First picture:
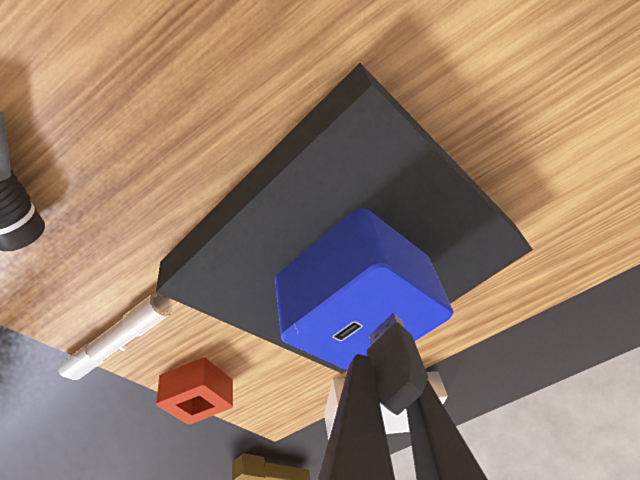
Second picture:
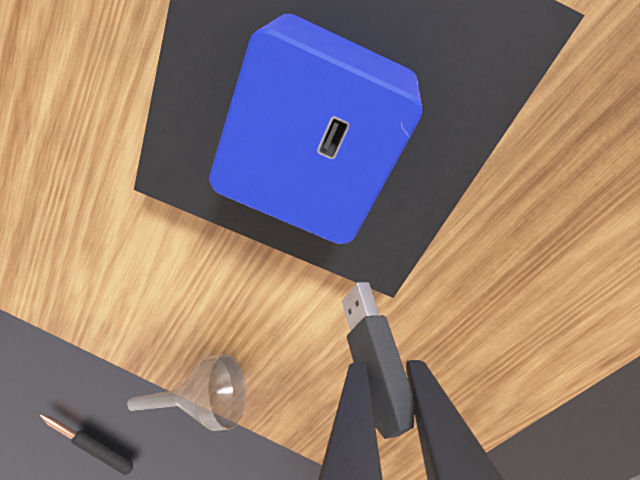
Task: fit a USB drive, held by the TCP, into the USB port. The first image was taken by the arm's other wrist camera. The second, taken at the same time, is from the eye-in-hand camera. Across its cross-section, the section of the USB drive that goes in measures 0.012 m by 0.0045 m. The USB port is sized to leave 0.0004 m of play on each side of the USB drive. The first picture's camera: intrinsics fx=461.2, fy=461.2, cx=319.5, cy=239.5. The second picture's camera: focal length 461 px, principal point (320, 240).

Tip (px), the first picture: (385, 328)
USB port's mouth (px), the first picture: (347, 331)
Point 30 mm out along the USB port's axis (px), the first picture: (361, 392)
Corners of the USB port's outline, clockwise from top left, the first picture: (333, 336), (354, 321), (361, 326), (341, 340)
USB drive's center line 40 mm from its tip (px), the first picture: (401, 390)
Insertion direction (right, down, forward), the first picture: [-0.15, -0.67, 0.73]
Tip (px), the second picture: (354, 291)
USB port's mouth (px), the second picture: (333, 138)
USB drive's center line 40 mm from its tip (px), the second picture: (394, 418)
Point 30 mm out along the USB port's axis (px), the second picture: (320, 176)
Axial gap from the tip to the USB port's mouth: 29.7 mm
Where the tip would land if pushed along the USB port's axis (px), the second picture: (360, 241)
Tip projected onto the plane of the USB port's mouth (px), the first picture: (366, 266)
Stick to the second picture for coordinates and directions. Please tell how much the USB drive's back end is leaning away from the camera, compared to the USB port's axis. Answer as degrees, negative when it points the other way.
22
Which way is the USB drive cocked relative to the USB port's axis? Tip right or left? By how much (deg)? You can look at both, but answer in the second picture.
Left, 24 degrees
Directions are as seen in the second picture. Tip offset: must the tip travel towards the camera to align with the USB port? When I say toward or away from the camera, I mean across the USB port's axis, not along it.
Yes
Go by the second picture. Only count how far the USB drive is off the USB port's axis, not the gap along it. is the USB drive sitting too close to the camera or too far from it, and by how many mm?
too far from the camera, 38.0 mm
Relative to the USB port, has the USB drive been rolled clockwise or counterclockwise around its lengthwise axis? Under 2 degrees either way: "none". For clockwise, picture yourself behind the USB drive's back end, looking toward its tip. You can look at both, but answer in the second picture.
none
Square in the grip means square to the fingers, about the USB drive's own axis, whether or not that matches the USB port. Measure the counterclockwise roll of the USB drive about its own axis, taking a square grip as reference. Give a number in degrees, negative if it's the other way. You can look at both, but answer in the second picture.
-23
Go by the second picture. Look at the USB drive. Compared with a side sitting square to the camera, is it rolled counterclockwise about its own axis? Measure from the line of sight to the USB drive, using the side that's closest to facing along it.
No
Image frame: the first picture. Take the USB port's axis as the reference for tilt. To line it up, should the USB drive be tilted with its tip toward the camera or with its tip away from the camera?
Tilt it 32° with its tip toward the camera.
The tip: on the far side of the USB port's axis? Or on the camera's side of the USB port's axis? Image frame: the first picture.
Camera's side
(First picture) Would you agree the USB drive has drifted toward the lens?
Yes
